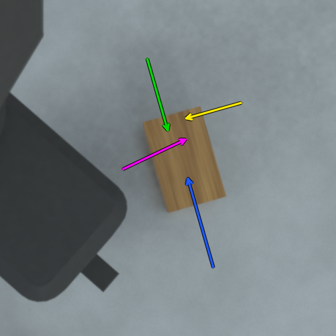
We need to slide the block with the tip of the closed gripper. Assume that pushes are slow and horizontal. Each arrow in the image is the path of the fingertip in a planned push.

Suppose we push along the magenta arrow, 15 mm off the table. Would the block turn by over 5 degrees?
Yes

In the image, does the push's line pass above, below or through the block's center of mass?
Above it

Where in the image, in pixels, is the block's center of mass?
(182, 161)

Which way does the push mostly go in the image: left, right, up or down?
right
